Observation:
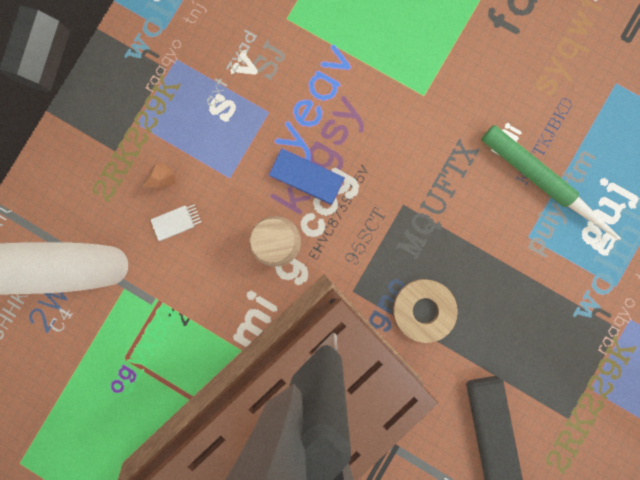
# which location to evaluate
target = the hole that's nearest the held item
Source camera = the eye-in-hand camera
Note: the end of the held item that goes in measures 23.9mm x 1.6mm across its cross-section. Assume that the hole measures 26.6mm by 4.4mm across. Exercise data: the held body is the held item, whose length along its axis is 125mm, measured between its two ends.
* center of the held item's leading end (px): (319, 347)
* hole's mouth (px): (327, 339)
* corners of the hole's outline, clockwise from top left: (308, 352), (341, 321), (346, 326), (313, 357)
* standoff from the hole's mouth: 24 mm
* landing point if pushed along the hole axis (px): (314, 332)
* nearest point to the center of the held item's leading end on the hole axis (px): (334, 355)

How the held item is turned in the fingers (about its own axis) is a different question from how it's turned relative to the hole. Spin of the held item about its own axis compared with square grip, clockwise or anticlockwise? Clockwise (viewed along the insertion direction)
anticlockwise

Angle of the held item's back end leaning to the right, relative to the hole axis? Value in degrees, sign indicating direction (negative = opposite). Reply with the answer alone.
-5

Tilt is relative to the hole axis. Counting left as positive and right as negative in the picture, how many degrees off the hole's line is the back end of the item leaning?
5°

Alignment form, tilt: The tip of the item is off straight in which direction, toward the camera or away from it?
The tip is off straight by 11° away from the camera.

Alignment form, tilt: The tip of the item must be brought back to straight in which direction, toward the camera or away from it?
The tip must be brought back 11° toward the camera.

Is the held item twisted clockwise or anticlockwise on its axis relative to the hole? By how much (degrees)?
anticlockwise, 3 degrees

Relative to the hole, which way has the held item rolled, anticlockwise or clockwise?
anticlockwise

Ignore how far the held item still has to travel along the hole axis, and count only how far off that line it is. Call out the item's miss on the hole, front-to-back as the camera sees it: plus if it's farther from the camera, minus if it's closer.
-7 mm
